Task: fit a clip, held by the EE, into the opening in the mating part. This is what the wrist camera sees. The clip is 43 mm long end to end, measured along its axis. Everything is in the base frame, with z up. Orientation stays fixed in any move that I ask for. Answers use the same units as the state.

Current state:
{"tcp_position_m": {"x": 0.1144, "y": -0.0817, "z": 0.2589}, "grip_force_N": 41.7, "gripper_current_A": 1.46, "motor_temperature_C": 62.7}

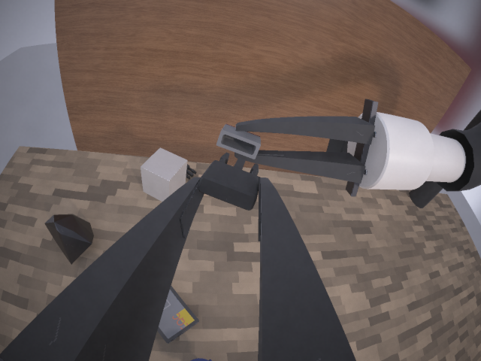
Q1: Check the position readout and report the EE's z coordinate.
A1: 0.2589 m

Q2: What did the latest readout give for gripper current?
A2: 1.46 A
